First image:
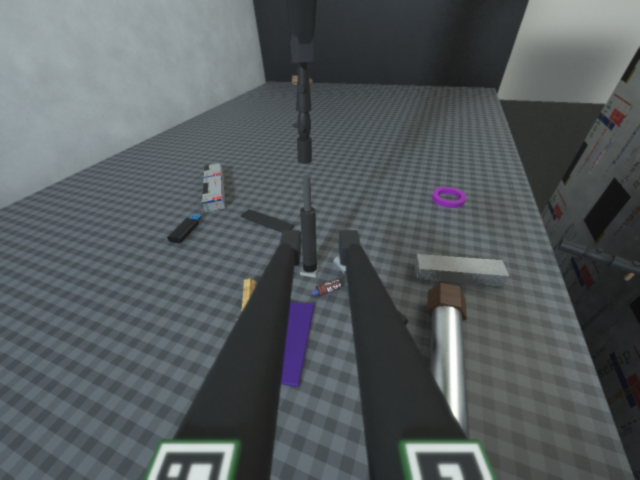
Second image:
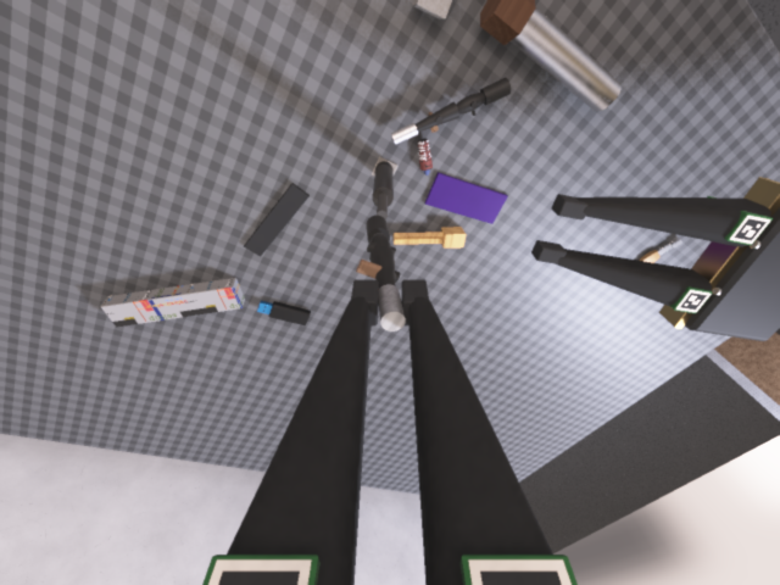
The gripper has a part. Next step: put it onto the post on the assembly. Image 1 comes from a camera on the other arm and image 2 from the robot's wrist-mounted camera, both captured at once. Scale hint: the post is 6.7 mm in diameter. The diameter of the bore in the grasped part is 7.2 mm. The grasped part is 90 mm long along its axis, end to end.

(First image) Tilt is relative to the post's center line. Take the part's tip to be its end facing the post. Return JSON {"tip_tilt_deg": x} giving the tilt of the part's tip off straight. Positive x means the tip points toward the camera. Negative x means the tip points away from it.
{"tip_tilt_deg": -5}
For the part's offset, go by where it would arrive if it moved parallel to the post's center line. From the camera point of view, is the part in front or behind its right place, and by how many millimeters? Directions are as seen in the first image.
Behind, 3 mm
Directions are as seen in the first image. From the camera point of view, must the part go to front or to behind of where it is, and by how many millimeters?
To front, 3 mm
